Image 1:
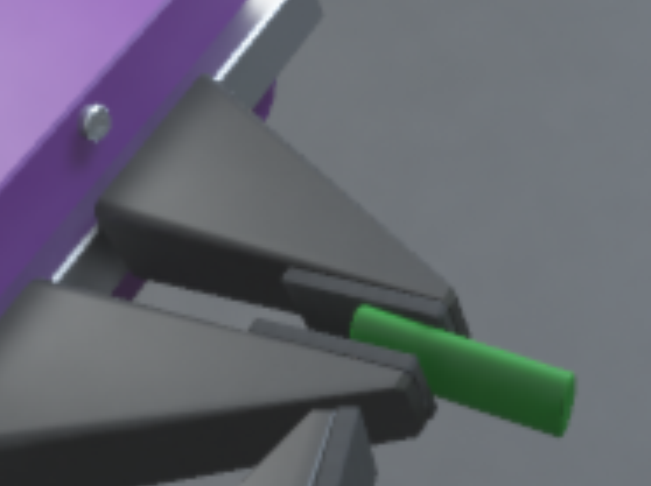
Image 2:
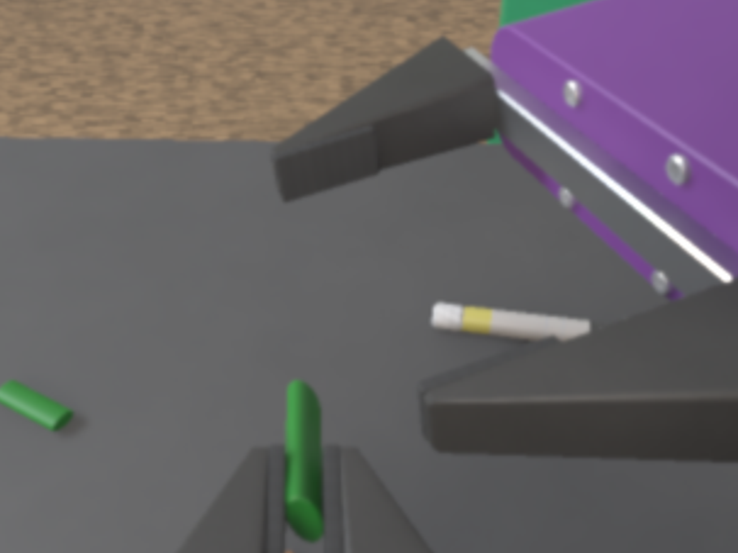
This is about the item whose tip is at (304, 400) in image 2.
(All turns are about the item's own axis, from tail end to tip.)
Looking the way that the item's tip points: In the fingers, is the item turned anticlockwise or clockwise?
anticlockwise
